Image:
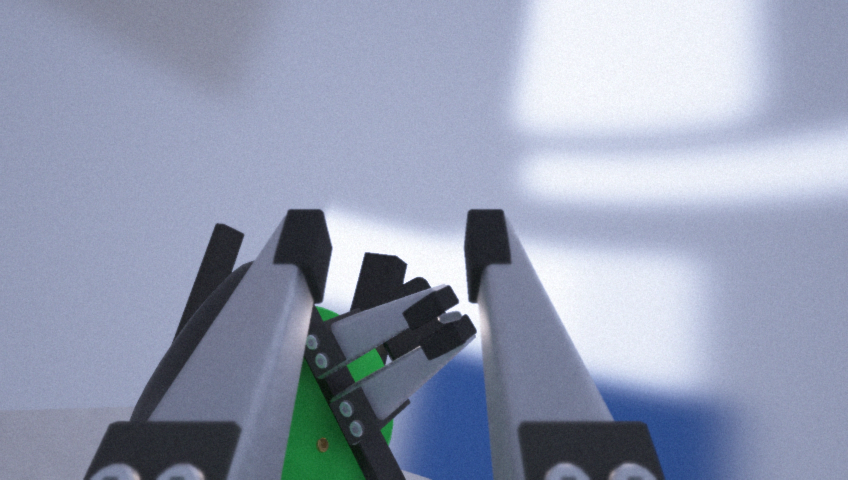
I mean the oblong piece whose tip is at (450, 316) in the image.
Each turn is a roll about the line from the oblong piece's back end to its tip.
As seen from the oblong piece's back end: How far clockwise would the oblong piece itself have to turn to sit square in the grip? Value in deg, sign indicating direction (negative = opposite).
15
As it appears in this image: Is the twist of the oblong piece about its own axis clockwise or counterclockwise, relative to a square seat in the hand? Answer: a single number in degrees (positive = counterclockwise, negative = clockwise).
-15
